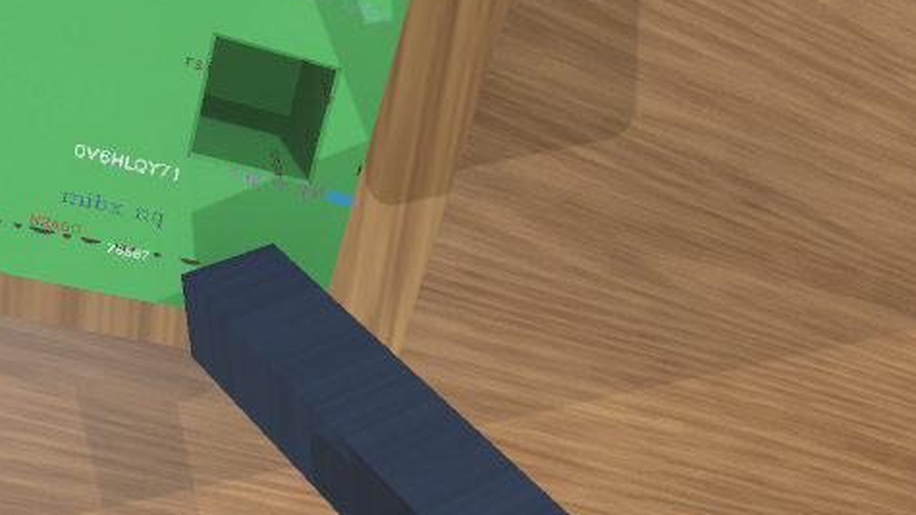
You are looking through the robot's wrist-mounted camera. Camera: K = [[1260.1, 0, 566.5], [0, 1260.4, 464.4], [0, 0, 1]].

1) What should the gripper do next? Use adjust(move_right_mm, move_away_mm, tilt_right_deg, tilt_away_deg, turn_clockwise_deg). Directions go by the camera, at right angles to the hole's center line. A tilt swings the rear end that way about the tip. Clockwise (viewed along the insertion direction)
adjust(7.7, -21.6, -25, -13, 20)
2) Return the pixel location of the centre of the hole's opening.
(264, 112)
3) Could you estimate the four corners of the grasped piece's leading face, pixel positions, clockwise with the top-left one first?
(179, 273), (272, 242), (277, 322), (190, 355)
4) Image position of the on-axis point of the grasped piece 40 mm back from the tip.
(415, 481)
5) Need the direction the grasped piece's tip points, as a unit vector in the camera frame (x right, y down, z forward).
[-0.65, -0.57, 0.51]
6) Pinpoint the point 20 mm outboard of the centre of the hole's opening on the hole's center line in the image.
(277, 168)
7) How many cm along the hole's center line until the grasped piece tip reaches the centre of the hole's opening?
0.5 cm
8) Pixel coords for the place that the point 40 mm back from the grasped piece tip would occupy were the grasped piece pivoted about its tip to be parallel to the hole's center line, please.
(251, 466)
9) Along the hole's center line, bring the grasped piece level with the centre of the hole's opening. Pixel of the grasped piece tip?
(229, 282)
